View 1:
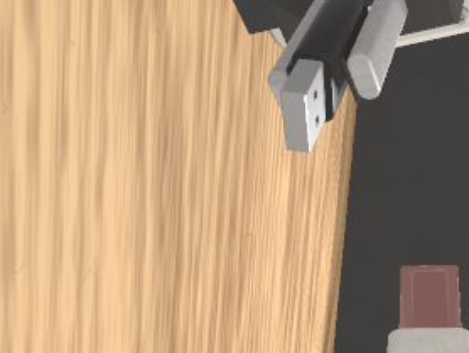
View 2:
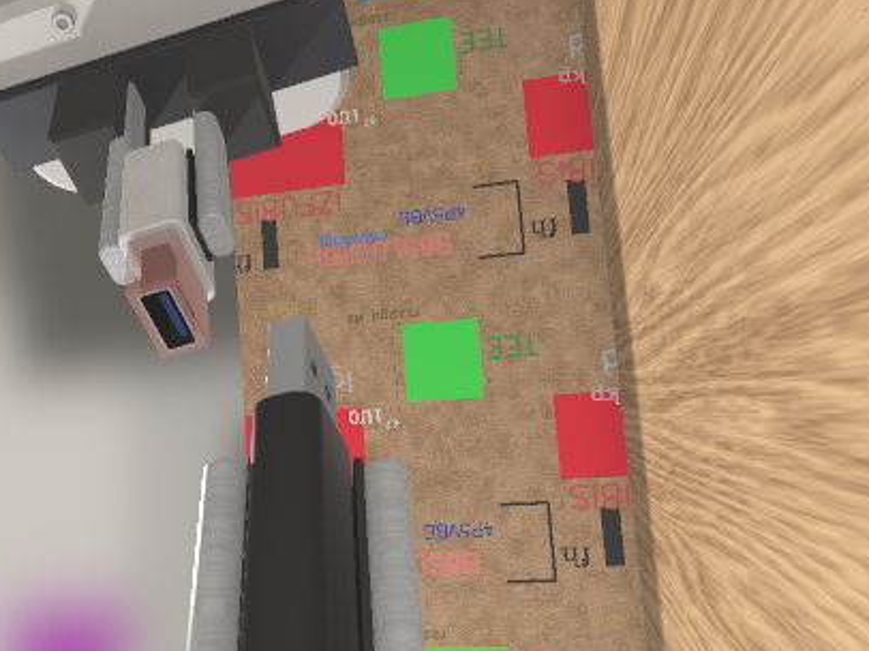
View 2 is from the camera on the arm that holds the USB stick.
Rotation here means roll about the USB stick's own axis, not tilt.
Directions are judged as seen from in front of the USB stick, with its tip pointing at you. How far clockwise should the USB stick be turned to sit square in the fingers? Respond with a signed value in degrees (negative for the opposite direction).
-19
